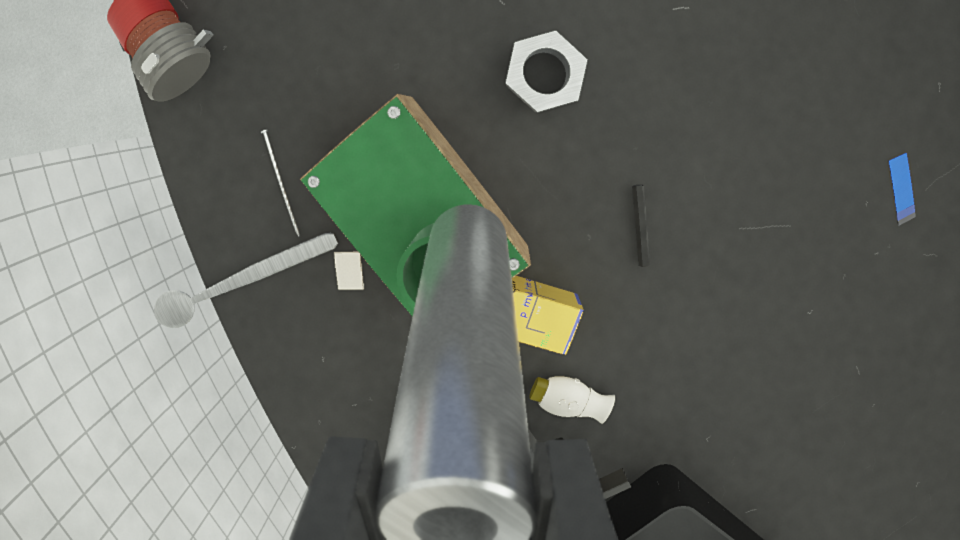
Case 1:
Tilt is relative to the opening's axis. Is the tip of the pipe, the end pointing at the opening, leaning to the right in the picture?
No
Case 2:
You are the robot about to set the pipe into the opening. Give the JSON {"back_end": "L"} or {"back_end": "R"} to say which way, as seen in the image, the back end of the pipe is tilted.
{"back_end": "R"}
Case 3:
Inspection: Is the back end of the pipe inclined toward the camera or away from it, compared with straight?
The back end is inclined 9° away from the camera.
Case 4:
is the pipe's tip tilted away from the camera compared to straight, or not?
no
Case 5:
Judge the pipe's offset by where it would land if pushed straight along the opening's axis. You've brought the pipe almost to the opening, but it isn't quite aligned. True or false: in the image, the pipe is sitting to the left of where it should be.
False
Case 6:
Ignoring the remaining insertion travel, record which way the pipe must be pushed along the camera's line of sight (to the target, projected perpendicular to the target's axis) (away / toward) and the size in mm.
Away, 21.5 mm
